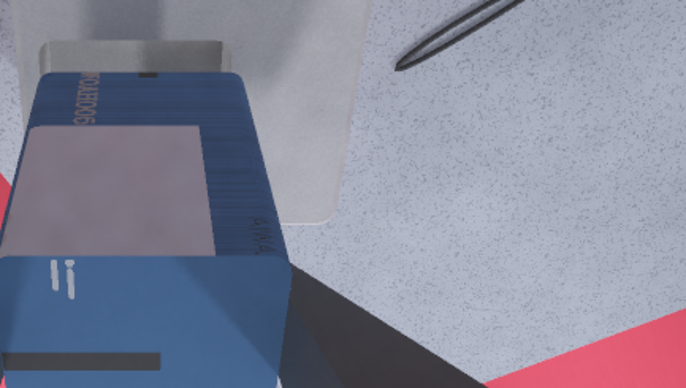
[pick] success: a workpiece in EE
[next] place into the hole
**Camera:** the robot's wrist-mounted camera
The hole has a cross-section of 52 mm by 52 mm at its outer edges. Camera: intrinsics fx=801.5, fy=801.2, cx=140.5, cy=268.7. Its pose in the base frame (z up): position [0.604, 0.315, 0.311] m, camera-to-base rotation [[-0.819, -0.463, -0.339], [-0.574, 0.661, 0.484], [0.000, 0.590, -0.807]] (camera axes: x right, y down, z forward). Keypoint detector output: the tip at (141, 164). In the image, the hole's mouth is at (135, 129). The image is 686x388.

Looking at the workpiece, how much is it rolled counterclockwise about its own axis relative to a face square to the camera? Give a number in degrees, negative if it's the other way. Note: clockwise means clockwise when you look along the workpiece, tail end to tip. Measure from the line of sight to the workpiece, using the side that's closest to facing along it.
0
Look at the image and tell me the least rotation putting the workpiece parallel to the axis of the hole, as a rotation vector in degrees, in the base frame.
[0, 0, 0]
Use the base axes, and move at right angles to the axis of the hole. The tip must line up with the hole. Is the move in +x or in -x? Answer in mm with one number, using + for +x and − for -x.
1
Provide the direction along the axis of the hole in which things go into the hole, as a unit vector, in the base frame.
[0.00, 0.00, -1.00]
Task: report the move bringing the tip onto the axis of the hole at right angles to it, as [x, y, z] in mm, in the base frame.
[1.3, 0.9, 0.0]
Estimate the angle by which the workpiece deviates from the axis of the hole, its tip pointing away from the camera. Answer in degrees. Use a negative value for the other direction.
0
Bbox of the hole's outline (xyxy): [37, 40, 232, 207]
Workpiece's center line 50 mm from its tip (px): (141, 277)
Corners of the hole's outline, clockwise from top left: (37, 40), (232, 40), (221, 207), (50, 207)
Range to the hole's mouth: 23.2 cm
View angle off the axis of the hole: 26°
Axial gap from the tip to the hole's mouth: 20 mm
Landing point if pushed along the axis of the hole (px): (141, 129)
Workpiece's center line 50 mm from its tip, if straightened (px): (141, 277)
